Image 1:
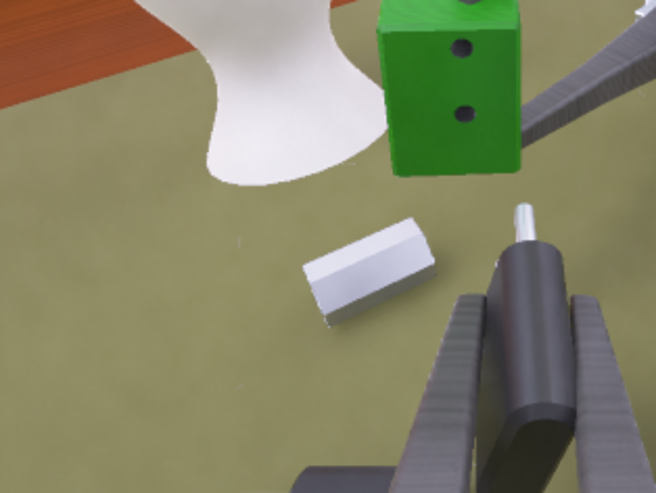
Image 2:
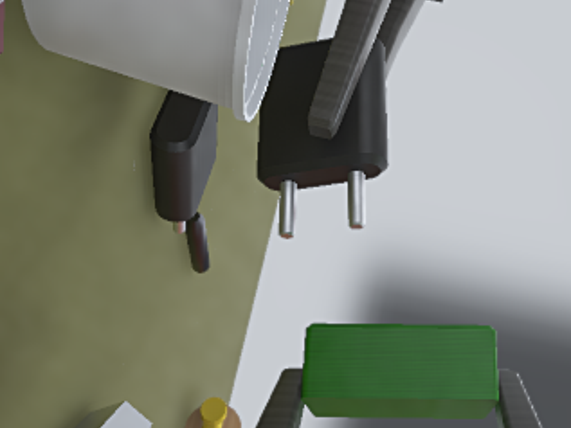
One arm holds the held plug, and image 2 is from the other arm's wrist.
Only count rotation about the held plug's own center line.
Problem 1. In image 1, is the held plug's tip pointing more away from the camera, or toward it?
away
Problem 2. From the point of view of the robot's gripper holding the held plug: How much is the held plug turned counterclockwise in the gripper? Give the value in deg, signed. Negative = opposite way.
-14.1
